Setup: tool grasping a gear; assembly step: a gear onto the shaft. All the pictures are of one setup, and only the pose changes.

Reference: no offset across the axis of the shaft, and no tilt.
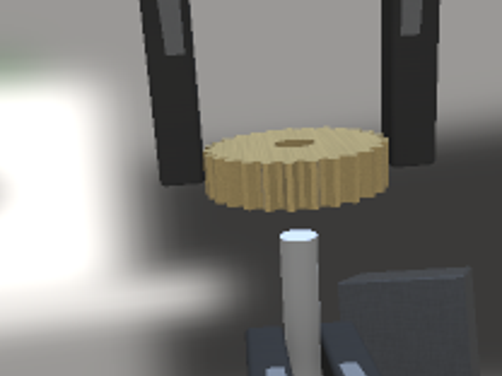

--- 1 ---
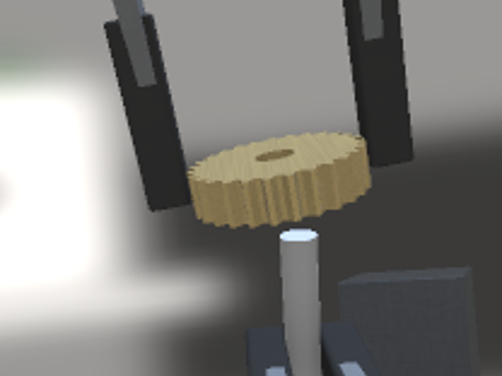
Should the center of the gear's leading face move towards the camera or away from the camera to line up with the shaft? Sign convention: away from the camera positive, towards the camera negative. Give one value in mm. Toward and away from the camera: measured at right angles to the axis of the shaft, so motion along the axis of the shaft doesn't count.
-2
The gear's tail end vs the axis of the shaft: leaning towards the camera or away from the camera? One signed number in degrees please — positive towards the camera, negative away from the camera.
1
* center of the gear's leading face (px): (281, 196)
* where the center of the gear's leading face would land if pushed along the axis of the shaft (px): (283, 233)

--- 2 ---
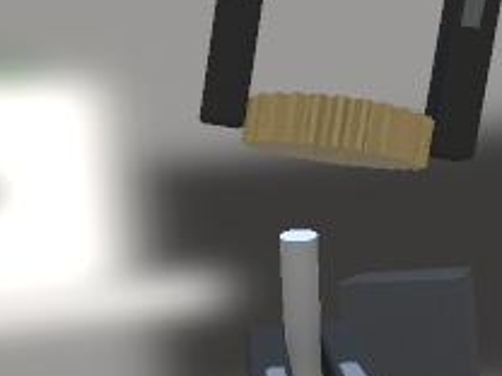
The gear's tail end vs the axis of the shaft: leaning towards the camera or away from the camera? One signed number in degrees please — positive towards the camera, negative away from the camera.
-17
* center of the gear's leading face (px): (331, 155)
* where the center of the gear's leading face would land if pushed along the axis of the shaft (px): (333, 233)

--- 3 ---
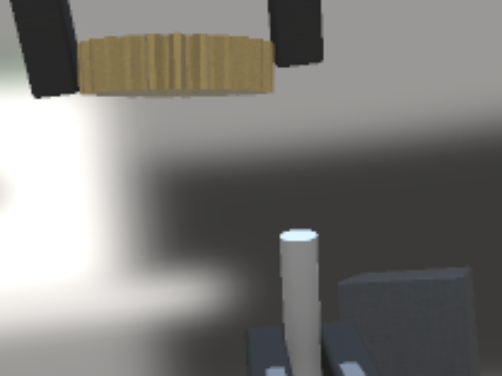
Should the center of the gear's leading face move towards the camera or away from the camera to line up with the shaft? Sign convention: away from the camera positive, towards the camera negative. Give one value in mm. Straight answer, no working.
3
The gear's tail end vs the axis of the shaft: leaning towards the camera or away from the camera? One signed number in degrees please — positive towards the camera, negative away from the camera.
-9
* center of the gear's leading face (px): (177, 93)
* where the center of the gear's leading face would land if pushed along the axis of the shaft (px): (192, 247)
